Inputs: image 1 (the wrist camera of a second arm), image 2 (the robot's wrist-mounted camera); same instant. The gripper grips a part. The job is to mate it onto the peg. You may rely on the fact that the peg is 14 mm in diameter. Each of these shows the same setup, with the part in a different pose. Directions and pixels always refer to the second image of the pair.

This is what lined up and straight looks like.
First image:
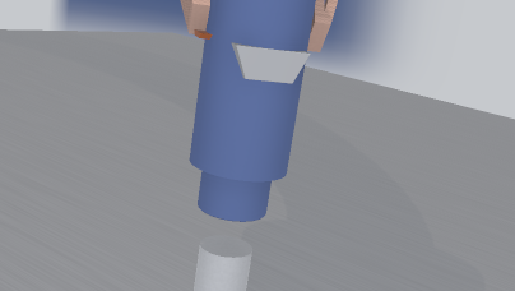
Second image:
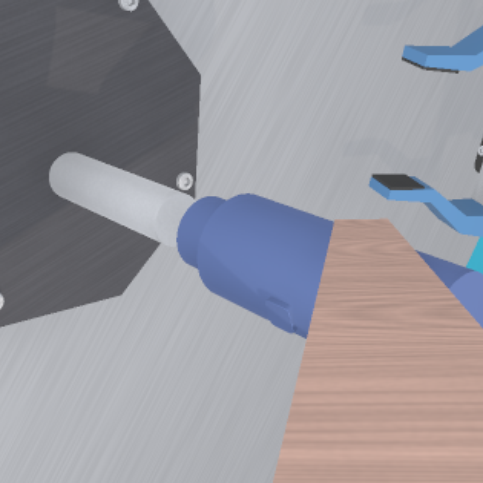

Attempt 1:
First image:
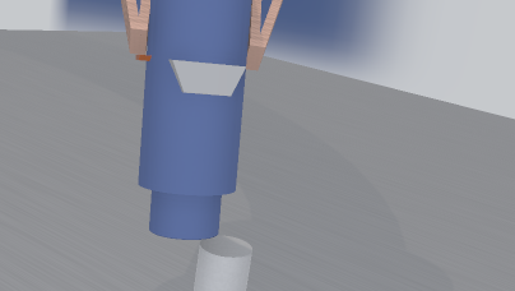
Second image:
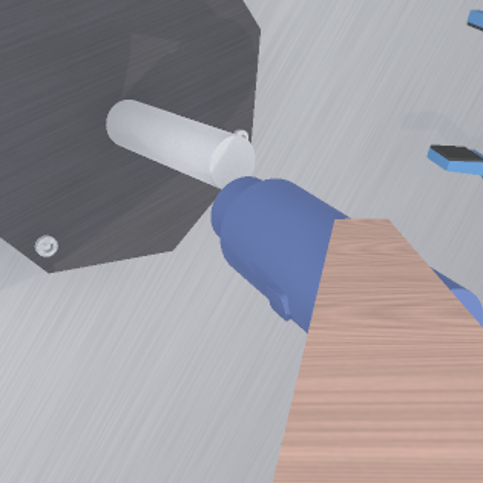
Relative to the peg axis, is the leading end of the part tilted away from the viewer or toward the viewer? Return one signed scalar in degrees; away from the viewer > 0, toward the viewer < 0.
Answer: 7

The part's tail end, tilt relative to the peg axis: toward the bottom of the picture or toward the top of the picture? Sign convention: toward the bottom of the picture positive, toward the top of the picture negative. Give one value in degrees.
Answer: 7

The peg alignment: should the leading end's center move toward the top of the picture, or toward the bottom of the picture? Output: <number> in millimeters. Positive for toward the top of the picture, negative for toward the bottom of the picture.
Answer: 10
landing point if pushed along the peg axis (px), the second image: (235, 207)
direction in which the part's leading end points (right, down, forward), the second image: [-0.57, -0.42, 0.71]
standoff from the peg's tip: 3 mm
